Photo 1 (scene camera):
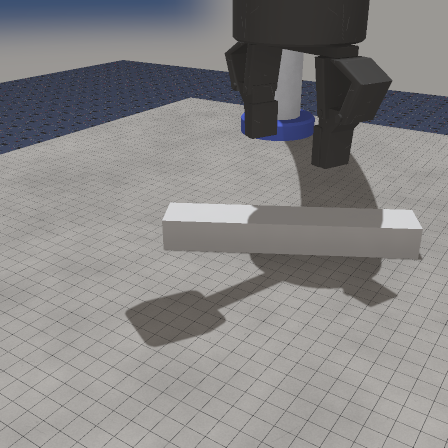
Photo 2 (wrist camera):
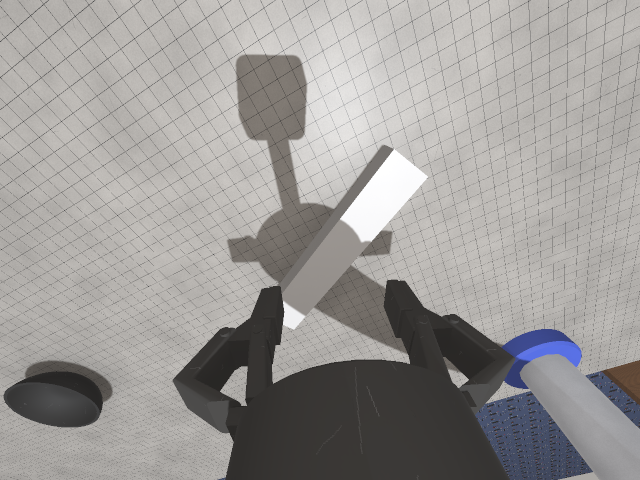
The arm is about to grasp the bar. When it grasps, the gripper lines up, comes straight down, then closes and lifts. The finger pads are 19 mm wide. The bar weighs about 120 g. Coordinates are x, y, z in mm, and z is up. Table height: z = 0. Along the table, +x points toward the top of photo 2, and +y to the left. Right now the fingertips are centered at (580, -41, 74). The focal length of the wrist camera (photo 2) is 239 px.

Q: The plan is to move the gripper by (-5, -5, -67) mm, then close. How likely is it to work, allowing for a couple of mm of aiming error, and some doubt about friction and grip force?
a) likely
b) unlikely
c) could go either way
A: c
